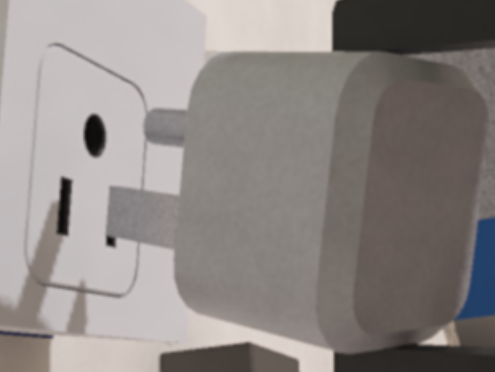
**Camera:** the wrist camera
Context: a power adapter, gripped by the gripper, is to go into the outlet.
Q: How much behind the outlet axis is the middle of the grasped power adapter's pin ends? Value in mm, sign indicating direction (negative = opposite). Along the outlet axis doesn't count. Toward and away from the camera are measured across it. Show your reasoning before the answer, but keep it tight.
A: Tip at [149, 171], outlet at [92, 177]
Gap along the axis ≈ 11.4 mm
Pushed straight in, it lands at [75, 173]
Its miss has a component of 16.4 px toward the viewer
Scale that way ≈ 3.87 px/mm
Offset = 16.4 / 3.87 = 4.2 mm
=> -4.2
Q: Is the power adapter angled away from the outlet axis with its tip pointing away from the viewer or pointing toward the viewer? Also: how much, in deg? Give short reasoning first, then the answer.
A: If it were straight, the power adapter would be seen about 62° from end-on
It's seen about 44° from end-on
Its tail end leans 62 - 44 = 18° toward the viewer, so its tip points away from the viewer
=> 18° away
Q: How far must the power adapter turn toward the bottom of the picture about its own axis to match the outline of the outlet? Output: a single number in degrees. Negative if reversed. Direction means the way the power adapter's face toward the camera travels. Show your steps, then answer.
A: Across its tip, its midline runs from [144, 233] to [155, 107]
Matched to the outlet, that would run from [136, 232] to [162, 109]
So it's rolled about 10° toward the bottom of the picture
=> -10
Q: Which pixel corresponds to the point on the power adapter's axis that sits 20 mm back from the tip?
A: [268, 187]
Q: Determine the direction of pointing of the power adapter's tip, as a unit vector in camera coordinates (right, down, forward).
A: [-0.67, -0.14, 0.73]
